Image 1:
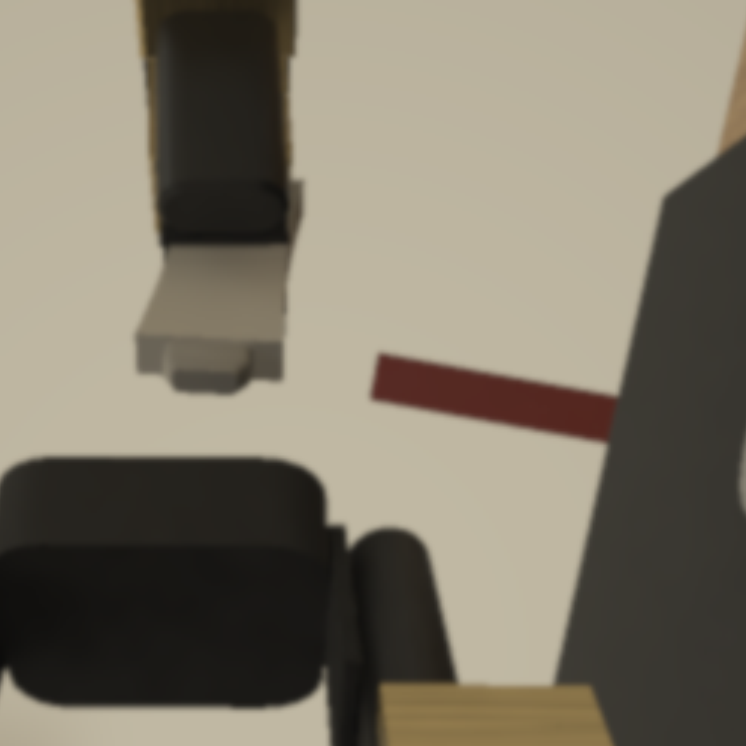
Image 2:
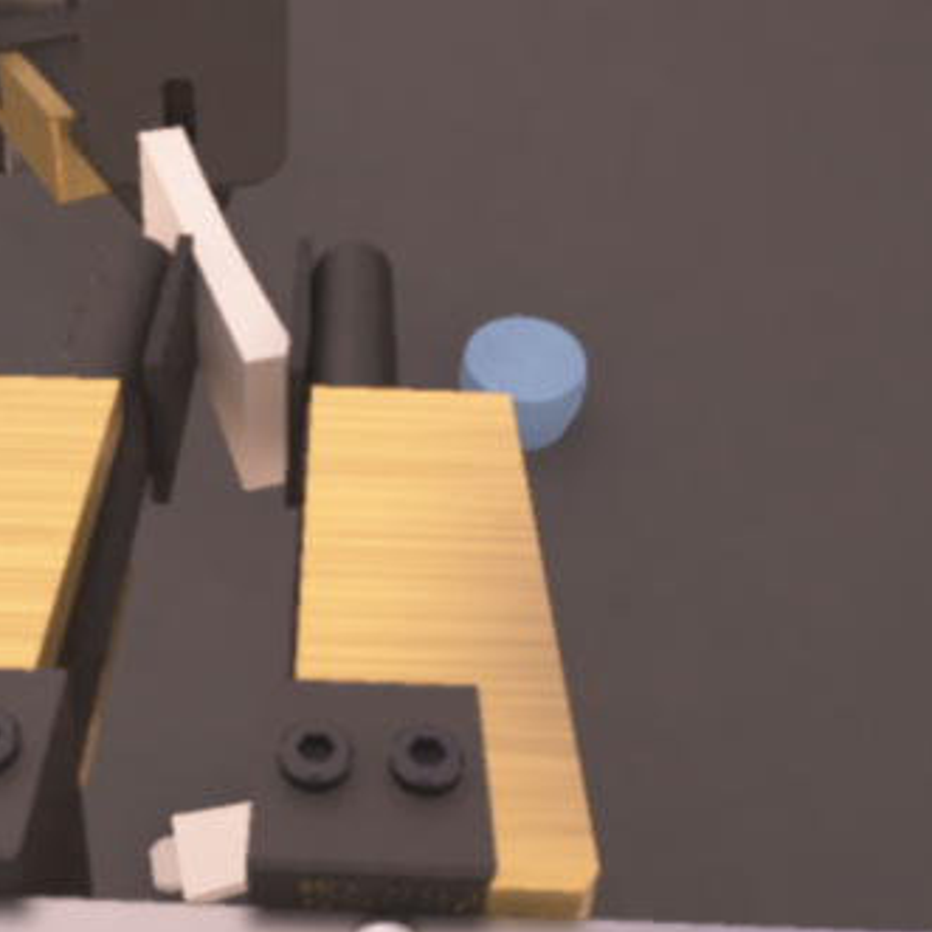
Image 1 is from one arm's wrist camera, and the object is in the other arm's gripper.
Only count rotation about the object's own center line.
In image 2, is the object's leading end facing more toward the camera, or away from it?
away
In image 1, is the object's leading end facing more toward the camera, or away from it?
toward
